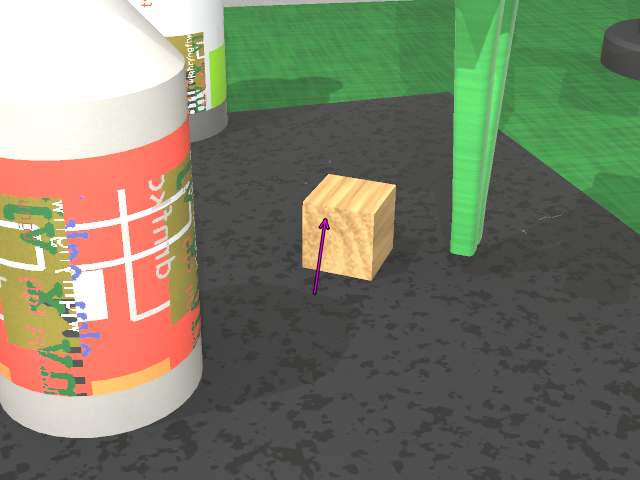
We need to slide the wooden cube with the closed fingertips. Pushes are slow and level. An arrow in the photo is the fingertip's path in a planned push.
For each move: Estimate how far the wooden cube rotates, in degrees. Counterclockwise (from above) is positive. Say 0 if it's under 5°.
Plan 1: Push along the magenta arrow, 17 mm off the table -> -29
